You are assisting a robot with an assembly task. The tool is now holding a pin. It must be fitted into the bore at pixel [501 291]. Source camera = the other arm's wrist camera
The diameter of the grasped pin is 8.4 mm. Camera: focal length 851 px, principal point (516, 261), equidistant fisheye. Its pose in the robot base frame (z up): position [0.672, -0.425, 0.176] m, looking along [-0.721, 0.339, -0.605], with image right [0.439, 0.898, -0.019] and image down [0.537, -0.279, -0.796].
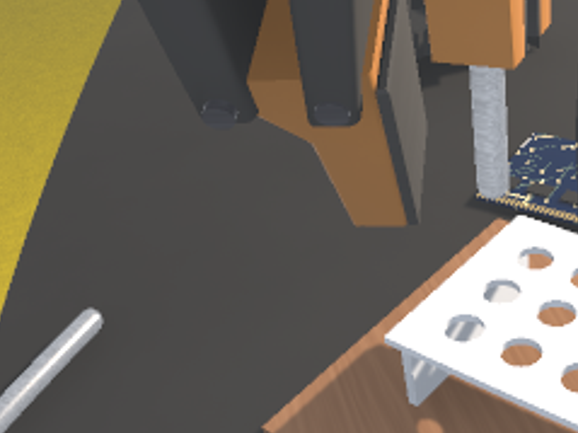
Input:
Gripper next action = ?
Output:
Shift the pin 1.0 mm right and 8.4 mm closer to the camera. Then guide it straight in.
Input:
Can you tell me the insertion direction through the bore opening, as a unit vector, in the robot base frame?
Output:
[0.00, 0.00, -1.00]
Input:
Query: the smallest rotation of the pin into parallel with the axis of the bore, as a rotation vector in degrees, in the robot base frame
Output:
[-1, 0, 0]
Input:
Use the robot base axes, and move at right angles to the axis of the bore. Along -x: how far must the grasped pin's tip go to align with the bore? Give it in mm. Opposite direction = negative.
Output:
-8.1
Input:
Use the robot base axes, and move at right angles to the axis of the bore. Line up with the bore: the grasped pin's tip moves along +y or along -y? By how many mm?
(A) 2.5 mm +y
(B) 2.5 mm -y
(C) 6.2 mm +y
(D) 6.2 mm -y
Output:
B
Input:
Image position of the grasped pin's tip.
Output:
(493, 196)
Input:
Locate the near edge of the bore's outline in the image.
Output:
(501, 304)
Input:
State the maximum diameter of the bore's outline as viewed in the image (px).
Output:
39 px
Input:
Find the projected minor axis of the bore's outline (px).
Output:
25 px
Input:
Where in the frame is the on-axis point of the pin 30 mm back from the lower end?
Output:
(488, 93)
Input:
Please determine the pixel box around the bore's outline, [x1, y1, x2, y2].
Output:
[481, 279, 520, 304]
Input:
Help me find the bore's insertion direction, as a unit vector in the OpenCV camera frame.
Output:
[0.02, 0.80, 0.61]
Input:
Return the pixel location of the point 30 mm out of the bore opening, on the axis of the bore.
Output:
(497, 198)
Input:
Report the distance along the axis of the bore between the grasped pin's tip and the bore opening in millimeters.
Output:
25.3 mm
